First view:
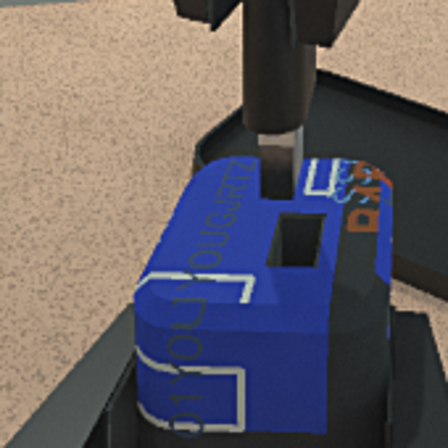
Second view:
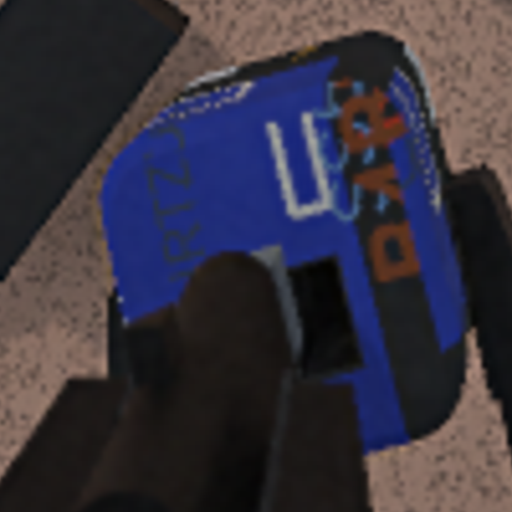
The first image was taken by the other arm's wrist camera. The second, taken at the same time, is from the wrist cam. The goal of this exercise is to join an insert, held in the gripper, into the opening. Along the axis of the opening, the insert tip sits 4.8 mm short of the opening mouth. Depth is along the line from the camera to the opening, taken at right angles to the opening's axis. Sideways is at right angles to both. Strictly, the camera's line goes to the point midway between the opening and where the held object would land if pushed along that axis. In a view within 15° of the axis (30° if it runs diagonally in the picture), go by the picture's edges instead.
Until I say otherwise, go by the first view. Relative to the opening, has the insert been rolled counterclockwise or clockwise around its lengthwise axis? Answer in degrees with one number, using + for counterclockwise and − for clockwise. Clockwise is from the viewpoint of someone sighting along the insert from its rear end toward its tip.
0
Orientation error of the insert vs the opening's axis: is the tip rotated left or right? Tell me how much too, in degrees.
0 deg
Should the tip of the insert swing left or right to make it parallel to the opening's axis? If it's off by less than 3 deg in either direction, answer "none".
none
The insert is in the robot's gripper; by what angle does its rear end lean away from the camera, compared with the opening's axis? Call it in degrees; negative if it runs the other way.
-3
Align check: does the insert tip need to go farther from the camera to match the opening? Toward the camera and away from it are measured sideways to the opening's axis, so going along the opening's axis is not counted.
No
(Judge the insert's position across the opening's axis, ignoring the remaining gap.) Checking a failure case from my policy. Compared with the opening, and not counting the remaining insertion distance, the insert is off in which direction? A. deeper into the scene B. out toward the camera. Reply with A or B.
A
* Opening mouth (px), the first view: x=297, y=238
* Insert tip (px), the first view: x=282, y=180
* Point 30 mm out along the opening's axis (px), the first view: x=296, y=5
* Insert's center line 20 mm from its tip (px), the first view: x=281, y=35
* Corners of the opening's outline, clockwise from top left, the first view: x=282, y=214, x=322, y=215, x=314, y=265, x=268, y=264
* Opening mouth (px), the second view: x=318, y=319
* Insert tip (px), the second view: x=268, y=295
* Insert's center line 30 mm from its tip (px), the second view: x=198, y=496
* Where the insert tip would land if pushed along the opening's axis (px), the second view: x=277, y=274
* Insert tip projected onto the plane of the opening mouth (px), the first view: x=282, y=214
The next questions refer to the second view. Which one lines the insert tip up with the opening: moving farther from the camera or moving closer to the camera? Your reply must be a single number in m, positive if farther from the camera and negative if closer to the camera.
+0.002
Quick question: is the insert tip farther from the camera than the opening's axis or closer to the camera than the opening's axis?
Closer
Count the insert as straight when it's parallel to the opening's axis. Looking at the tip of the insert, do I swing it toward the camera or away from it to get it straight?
Away
